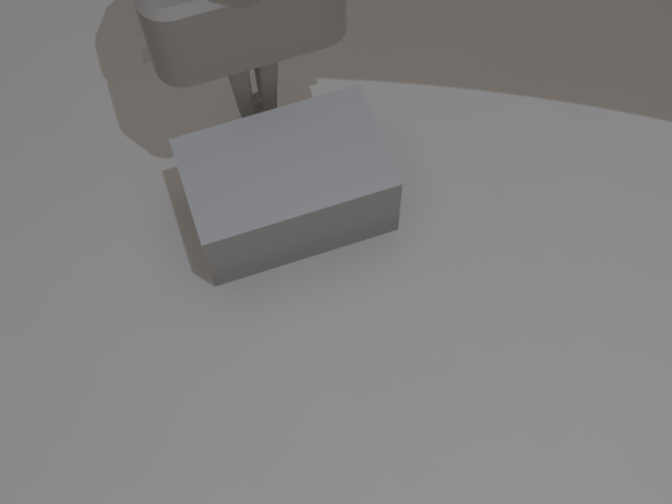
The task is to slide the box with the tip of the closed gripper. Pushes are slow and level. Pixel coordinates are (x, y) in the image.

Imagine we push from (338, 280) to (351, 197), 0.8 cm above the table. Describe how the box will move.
It slides, and turns counterclockwise by about 25° (seen from above).
